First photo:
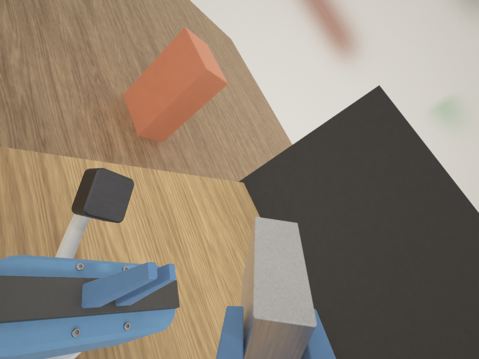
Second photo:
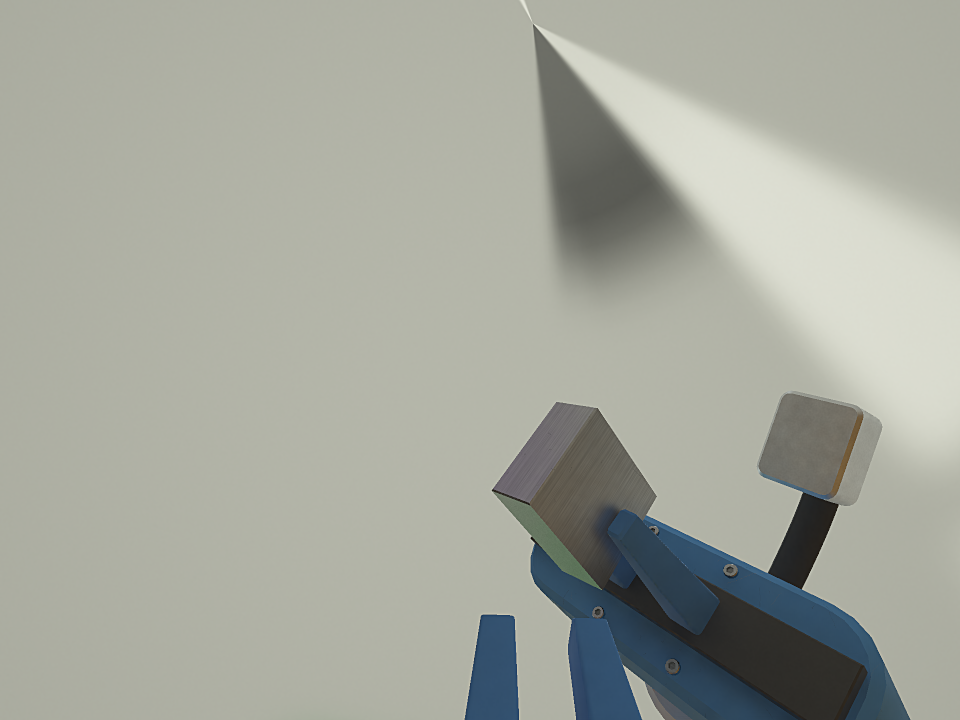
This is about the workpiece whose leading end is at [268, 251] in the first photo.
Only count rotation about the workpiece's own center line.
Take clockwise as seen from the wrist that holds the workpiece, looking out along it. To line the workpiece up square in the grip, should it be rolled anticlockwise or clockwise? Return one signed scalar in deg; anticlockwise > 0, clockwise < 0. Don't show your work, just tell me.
6
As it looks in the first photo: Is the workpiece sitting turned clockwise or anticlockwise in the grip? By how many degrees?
6° clockwise
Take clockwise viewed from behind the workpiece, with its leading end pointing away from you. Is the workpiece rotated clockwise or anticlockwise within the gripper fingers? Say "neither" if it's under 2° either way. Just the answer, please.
Clockwise
